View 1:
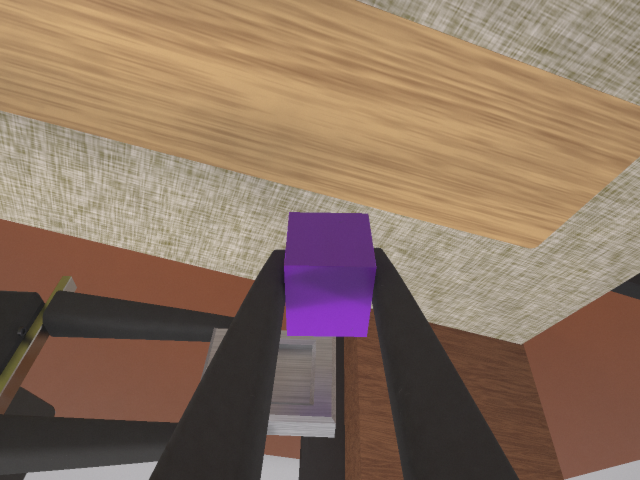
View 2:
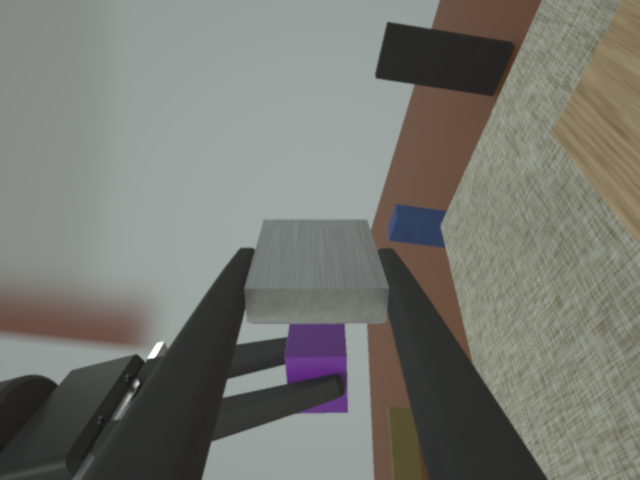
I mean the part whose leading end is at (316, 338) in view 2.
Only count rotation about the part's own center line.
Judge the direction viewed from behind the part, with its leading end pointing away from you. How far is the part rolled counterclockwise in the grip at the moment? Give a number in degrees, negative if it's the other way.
0
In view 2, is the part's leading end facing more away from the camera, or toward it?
Toward
